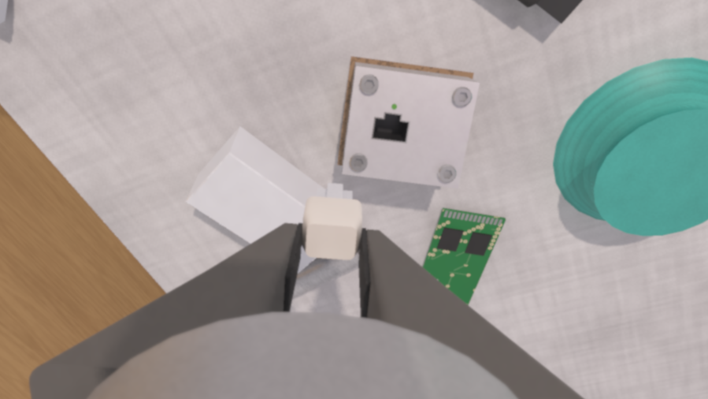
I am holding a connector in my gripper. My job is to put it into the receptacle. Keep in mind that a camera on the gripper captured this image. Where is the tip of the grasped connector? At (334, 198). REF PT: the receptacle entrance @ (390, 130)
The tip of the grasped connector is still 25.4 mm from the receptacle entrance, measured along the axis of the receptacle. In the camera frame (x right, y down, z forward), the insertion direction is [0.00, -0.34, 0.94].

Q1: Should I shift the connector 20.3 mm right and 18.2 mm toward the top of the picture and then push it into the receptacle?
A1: No. Tilt the connector's back end 4° toward the top of the picture, pivoting on its tip. Roll it 3° clockwise, as seen from its back end. Then make that move, and slide it straight in.
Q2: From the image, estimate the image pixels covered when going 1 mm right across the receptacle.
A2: 2.7
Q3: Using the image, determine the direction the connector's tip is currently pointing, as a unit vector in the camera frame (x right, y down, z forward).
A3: [0.00, -0.41, 0.91]
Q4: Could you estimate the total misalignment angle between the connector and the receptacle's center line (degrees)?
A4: 4
